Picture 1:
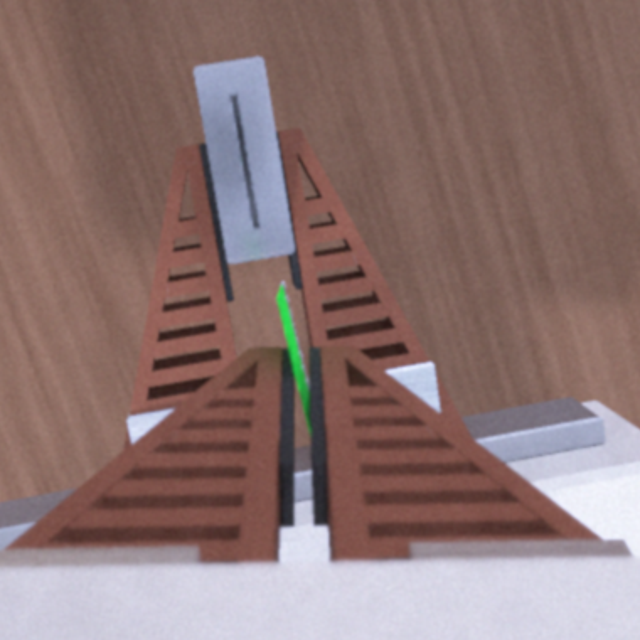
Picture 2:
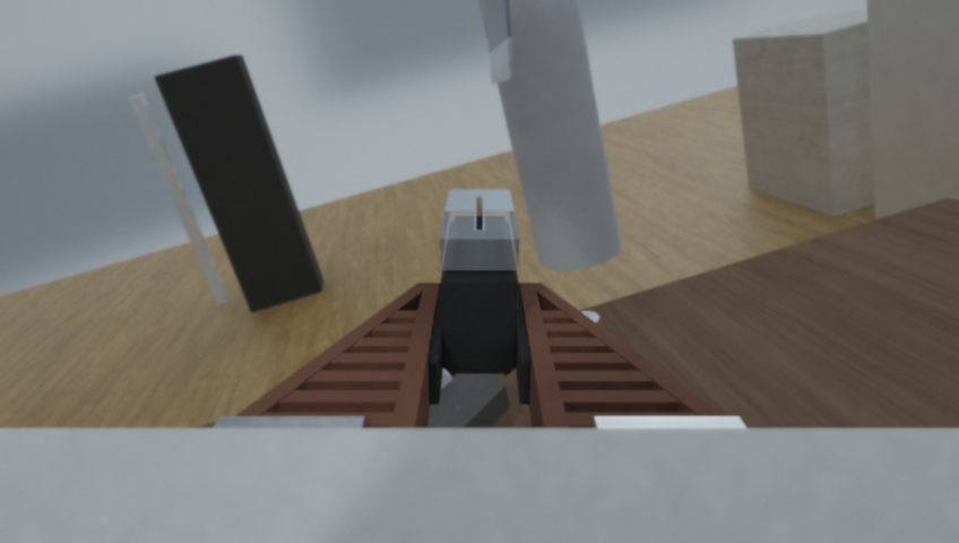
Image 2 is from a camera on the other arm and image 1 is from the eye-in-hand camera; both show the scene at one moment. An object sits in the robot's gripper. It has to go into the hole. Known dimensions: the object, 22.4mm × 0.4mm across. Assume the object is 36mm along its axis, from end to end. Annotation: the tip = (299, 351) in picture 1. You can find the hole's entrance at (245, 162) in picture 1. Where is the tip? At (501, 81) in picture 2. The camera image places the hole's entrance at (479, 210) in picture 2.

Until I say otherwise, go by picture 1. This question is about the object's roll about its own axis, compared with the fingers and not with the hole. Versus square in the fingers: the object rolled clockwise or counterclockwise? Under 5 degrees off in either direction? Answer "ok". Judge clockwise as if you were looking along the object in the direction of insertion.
counterclockwise
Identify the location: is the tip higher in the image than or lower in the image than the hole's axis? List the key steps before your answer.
Tip at (299, 351), hole at (245, 162)
Gap along the axis ≈ 23.7 mm
Pushed straight in, it lands at (287, 325)
Its miss has a component of 163.8 px toward the bottom of the picture
Scale that way ≈ 5.69 px/mm
Offset = 163.8 / 5.69 = 28.8 mm
So: lower
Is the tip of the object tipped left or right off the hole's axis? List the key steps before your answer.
Tip at (299, 351)
30 mm back along its center line: (300, 382)
If it were straight, that would be at (321, 398)
The difference has a component of 21.5 px left
At about 7.99 px/mm, that's 21.5 / 7.99 = 2.7 mm
Its back end leans asin(2.7 / 30) = 5° that way, so its tip points right
So: right
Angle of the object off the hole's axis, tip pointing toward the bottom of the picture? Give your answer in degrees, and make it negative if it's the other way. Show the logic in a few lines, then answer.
Tip at (299, 351)
30 mm back along its center line: (300, 382)
If it were straight, that would be at (321, 398)
The difference has a component of 16.8 px toward the top of the picture
At about 7.81 px/mm, that's 16.8 / 7.81 = 2.2 mm
Its back end leans asin(2.2 / 30) = 4° that way, so its tip points toward the bottom of the picture
So: +4
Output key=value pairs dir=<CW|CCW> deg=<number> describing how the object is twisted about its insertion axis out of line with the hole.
dir=CCW deg=4
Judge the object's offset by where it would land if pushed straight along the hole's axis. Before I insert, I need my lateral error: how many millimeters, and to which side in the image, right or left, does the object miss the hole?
7.3 mm, right
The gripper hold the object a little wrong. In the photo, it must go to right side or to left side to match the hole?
Left side
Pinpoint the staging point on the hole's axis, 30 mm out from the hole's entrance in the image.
(252, 163)
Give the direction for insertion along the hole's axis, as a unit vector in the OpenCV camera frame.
[-0.10, -0.18, 0.98]
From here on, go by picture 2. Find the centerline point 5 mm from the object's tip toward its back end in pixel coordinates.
(498, 37)
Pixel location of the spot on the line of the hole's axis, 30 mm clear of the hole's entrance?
(479, 28)
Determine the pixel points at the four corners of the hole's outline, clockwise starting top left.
(476, 195), (482, 195), (482, 229), (476, 229)
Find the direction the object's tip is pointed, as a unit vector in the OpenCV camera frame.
[0.08, 0.96, 0.26]
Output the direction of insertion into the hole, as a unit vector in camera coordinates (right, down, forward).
[0.00, 0.94, 0.34]
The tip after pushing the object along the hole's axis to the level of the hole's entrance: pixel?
(499, 267)
